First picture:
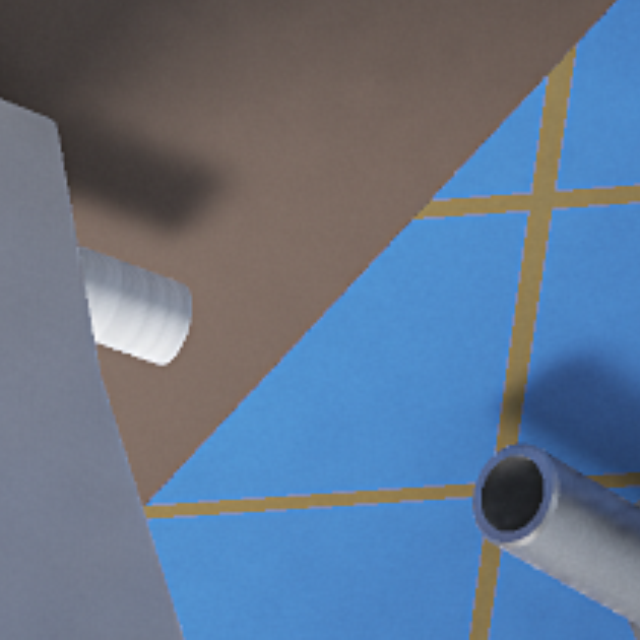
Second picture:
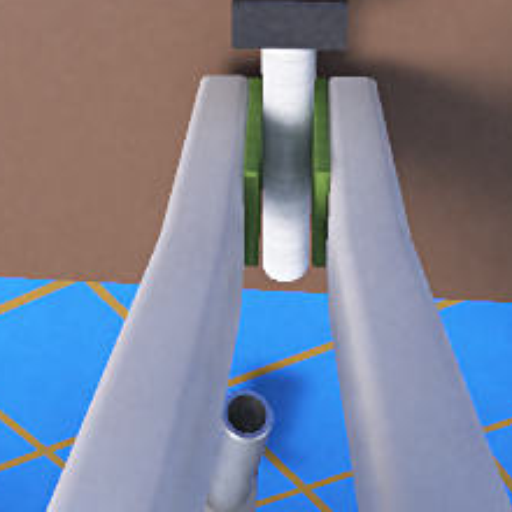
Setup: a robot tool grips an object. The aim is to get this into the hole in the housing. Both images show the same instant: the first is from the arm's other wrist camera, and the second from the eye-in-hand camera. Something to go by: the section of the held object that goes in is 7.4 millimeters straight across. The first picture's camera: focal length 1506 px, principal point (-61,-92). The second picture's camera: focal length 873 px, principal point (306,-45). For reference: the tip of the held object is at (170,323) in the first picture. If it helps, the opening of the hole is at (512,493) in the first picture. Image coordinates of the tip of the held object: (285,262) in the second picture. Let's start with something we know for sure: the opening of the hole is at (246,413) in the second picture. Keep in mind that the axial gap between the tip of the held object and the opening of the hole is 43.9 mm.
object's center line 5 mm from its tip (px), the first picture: (121,305)
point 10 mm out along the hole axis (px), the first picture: (441,452)
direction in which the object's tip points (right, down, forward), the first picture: [0.90, 0.37, 0.22]
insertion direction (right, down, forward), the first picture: [0.80, 0.51, 0.31]
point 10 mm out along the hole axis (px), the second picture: (256,381)
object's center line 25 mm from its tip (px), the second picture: (287,146)
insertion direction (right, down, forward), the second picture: [-0.21, 0.85, 0.49]
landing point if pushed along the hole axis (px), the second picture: (238,420)
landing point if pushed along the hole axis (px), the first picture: (506,514)

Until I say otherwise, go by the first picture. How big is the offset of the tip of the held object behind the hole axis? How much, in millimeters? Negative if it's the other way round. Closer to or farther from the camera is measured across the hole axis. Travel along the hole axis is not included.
-1

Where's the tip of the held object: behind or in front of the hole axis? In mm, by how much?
in front, 1 mm

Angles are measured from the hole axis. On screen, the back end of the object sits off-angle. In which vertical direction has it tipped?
Down

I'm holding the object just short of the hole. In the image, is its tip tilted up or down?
Up
